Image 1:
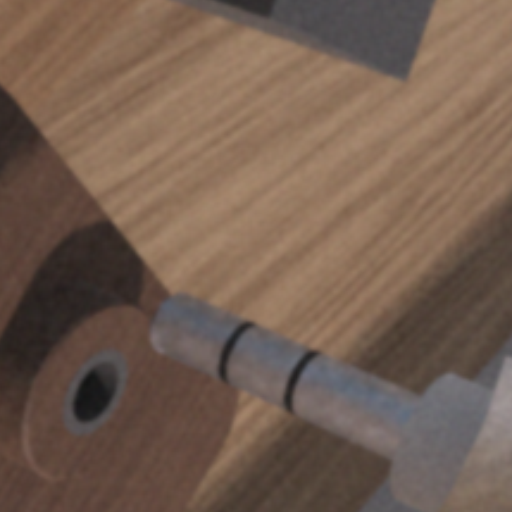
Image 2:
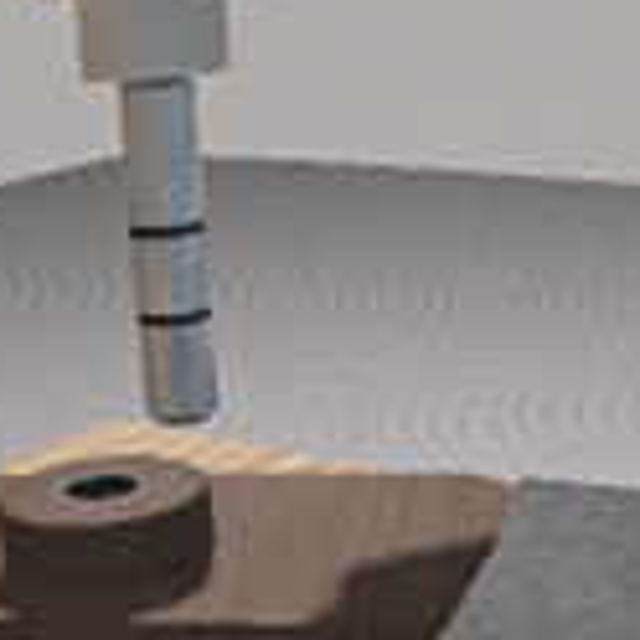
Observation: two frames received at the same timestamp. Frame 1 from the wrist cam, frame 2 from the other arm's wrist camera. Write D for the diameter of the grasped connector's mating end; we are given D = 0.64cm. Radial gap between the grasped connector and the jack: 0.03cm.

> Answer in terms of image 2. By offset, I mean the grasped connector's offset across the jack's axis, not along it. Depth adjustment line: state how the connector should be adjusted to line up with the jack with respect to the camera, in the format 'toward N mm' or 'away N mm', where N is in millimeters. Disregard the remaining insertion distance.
away 11 mm
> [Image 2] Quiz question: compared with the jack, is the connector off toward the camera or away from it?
Toward it
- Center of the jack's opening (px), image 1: (95, 392)
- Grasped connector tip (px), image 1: (164, 318)
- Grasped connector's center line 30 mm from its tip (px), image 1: (426, 437)
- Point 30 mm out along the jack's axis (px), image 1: (332, 507)
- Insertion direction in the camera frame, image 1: [-0.87, -0.35, 0.35]
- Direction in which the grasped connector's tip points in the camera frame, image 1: [-0.87, -0.35, 0.35]
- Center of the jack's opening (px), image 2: (102, 487)
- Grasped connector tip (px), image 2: (183, 418)
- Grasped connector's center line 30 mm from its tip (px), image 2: (155, 72)
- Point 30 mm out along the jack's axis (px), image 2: (70, 170)
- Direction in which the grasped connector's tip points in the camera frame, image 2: [0.04, 0.92, 0.39]
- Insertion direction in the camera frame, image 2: [0.04, 0.92, 0.39]
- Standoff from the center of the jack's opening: 9 mm
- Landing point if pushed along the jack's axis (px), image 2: (192, 516)
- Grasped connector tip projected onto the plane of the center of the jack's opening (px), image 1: (94, 286)
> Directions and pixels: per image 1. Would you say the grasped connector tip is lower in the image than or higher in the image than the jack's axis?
Higher
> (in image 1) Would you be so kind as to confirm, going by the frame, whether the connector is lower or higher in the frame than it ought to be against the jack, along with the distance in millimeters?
Higher, 10 mm
